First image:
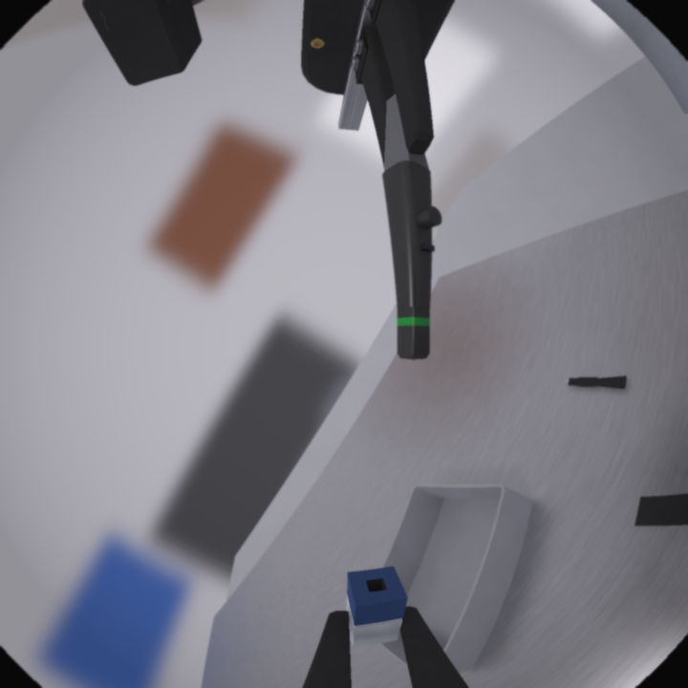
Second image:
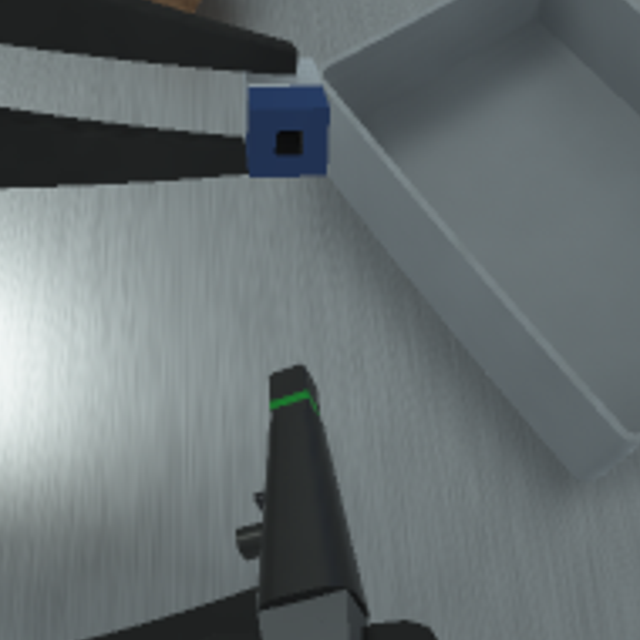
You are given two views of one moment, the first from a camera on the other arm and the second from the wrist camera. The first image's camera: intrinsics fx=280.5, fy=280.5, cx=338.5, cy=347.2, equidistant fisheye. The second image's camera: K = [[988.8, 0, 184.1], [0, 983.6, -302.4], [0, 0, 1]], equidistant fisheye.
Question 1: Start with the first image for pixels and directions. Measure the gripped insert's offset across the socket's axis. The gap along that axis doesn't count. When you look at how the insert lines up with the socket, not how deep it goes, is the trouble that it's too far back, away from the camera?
No
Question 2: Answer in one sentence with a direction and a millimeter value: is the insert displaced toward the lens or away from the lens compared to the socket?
It is displaced 4 mm toward the lens.
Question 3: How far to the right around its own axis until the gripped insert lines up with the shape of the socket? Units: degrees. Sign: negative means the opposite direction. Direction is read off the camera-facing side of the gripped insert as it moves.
-23
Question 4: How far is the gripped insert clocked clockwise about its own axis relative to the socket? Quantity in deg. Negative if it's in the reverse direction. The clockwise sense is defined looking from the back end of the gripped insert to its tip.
-23
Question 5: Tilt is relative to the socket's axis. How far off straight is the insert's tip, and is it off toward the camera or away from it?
2°, away from the camera
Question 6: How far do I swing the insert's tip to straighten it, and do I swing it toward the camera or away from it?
2°, toward the camera
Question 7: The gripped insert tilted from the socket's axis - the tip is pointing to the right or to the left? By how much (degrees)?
Left, 1°
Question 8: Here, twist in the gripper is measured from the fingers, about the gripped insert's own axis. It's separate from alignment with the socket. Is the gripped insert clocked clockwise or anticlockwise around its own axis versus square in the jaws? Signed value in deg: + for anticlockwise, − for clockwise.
+23
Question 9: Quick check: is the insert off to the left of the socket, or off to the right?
It's off to the right.
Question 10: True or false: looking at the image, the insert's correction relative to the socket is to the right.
False
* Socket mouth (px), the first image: [376, 585]
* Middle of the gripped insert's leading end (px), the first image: [413, 358]
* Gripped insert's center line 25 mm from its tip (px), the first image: [410, 218]
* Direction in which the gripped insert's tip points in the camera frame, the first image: [0.00, 1.00, 0.04]
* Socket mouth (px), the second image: [289, 143]
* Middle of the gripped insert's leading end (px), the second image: [292, 378]
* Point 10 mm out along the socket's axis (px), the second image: [295, 171]
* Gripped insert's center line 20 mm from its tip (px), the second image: [303, 501]
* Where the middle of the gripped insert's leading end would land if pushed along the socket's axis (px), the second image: [259, 159]
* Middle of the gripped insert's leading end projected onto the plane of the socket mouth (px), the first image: [392, 596]
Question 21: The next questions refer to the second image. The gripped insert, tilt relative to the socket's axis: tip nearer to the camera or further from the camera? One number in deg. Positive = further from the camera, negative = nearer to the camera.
0
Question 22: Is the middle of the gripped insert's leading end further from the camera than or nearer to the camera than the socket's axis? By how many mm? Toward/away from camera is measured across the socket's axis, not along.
Further, 2 mm
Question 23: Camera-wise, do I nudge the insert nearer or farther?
nearer
